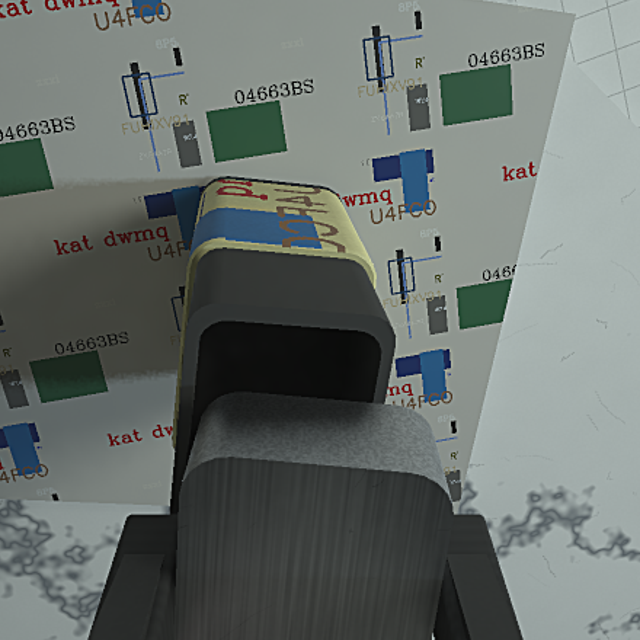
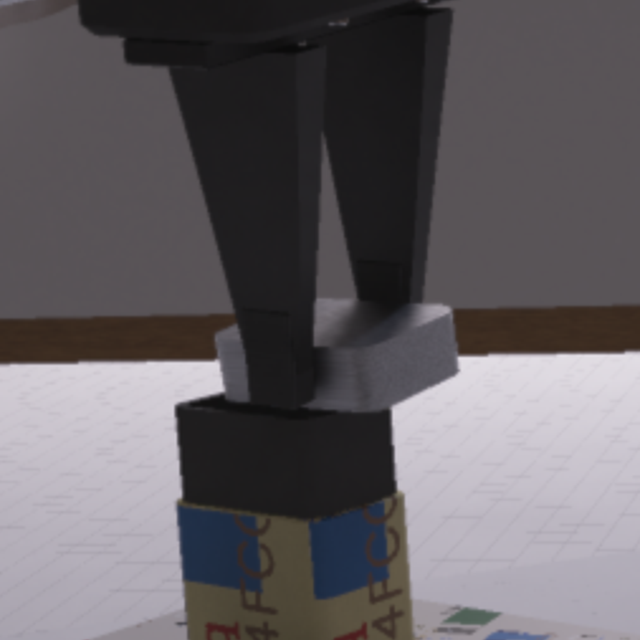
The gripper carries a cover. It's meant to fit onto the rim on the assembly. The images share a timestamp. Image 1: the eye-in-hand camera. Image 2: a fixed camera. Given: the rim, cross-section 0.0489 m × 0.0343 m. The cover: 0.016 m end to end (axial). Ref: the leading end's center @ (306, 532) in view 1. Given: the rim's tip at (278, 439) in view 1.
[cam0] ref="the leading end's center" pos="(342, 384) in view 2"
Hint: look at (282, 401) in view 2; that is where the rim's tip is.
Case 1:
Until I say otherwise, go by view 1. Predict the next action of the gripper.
Swing the cover's back end 6.6 deg right, pivoting on its leading end. Turn it 2.7 deg clockwise, as seen from its back end. Move the cover 3.1 mm left and 16.2 mm towards the camera. Then slide it straight on.
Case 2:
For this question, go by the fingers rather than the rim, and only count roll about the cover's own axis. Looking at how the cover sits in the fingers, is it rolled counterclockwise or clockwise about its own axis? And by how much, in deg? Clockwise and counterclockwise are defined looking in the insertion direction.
Clockwise, 4.9 deg
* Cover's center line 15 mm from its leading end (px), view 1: (304, 608)
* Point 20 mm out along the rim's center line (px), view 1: (286, 529)
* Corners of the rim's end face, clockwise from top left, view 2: (165, 405), (260, 382), (399, 396), (305, 421)
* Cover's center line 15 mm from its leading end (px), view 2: (333, 327)
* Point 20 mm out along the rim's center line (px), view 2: (275, 323)
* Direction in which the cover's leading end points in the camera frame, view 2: [0.12, 0.94, 0.31]
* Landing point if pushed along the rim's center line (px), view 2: (343, 400)
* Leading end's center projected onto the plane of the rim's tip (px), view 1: (304, 514)
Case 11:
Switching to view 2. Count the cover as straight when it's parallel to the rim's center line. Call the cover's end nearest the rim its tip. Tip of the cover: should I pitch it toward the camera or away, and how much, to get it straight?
Toward, 5.0°
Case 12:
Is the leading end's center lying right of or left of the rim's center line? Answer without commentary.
Right
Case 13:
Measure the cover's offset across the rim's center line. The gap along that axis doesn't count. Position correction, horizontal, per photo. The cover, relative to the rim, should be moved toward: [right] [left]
Left
